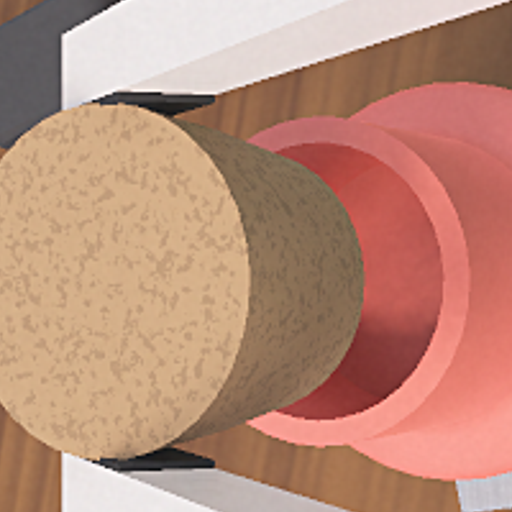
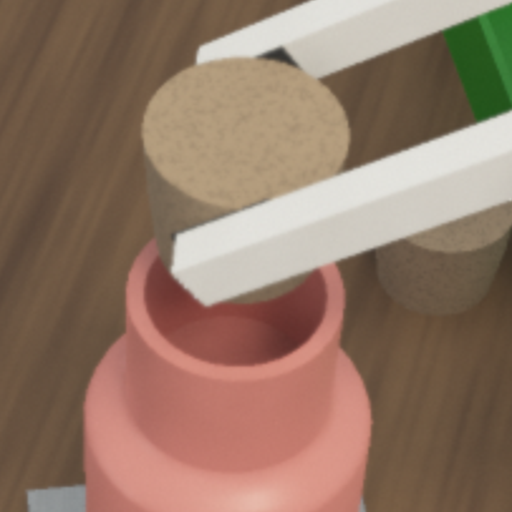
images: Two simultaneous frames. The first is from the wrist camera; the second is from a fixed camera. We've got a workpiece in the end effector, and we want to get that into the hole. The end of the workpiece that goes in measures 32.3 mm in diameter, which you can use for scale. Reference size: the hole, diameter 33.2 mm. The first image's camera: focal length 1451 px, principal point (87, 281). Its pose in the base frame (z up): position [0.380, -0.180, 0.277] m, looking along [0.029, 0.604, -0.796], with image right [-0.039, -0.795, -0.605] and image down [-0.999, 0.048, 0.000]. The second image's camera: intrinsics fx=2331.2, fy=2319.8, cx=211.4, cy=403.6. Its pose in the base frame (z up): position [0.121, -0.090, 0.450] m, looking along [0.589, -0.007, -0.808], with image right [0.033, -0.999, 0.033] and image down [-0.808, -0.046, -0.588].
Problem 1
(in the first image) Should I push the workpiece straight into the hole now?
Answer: Yes. It's lined up and straight, so guide it straight in.
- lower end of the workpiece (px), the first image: (245, 281)
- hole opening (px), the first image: (312, 281)
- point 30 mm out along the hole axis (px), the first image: (172, 281)
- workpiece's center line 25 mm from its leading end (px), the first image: (112, 281)
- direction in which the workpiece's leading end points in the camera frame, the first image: [0.61, 0.00, 0.80]
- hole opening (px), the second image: (235, 293)
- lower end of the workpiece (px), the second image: (239, 238)
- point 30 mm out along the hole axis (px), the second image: (242, 183)
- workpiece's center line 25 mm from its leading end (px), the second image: (245, 142)
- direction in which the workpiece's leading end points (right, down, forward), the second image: [-0.03, 0.59, 0.81]
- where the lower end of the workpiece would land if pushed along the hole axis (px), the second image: (235, 293)
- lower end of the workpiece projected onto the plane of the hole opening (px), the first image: (312, 281)
